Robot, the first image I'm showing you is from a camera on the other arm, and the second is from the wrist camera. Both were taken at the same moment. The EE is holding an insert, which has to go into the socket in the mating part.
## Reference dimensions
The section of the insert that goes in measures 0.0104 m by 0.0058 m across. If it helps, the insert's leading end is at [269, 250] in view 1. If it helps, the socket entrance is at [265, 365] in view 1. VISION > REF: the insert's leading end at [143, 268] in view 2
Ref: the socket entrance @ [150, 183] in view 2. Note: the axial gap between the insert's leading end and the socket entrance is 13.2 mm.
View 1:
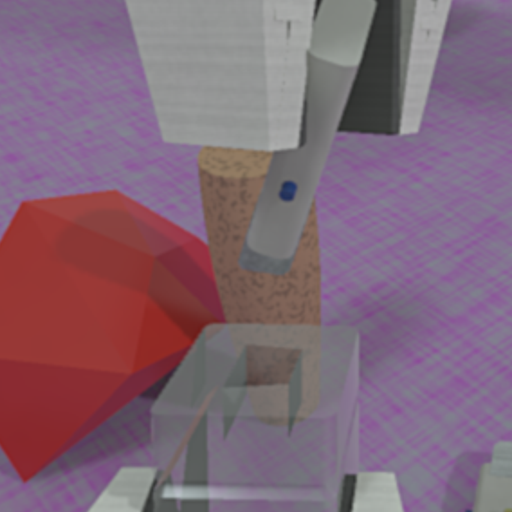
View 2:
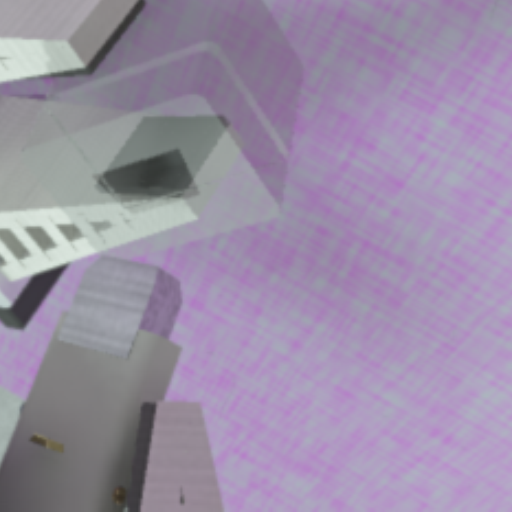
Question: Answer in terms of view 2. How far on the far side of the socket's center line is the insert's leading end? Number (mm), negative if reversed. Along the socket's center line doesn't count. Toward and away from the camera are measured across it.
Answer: -1.5
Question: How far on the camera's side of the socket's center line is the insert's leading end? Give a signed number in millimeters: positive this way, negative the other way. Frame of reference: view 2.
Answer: 1.5
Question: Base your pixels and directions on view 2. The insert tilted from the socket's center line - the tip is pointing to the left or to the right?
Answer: right
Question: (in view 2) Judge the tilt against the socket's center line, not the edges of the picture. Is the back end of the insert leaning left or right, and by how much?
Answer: Left, 5°
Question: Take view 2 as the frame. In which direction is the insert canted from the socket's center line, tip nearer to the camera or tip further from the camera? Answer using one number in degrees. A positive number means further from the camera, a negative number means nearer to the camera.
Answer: -31
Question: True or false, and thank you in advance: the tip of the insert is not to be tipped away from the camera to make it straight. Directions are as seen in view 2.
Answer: False
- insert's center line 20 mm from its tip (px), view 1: [311, 120]
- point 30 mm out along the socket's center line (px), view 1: [261, 113]
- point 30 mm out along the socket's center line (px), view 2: [82, 410]
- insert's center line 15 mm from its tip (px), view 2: [89, 412]
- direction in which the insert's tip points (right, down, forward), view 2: [0.32, -0.86, 0.40]
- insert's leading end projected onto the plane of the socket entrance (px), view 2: [168, 179]
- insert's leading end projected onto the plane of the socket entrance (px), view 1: [270, 356]
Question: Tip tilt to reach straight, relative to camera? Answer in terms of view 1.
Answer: 28° toward the camera.
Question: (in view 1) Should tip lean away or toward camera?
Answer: toward
